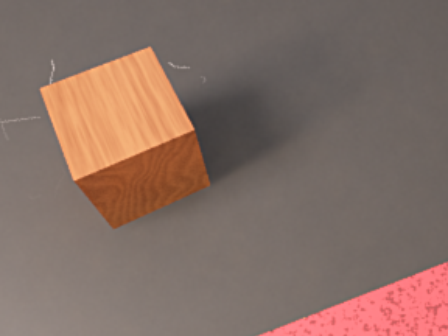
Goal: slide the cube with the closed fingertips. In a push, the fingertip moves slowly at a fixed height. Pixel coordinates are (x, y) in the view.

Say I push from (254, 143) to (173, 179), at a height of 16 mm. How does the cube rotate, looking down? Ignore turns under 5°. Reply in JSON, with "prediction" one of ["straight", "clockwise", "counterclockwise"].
{"prediction": "clockwise"}
